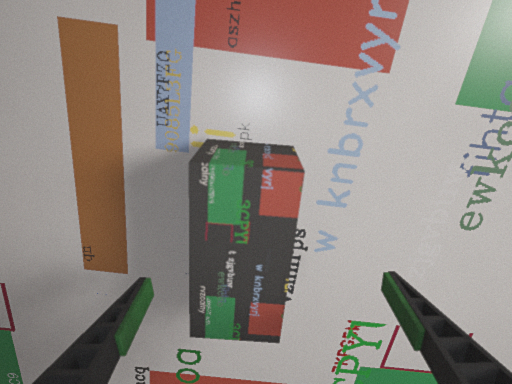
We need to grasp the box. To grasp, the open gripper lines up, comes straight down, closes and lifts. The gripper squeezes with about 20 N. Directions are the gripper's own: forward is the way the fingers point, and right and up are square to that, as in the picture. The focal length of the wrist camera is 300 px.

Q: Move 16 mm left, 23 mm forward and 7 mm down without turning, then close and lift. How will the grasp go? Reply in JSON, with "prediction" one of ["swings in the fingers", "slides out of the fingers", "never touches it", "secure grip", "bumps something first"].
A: {"prediction": "secure grip"}
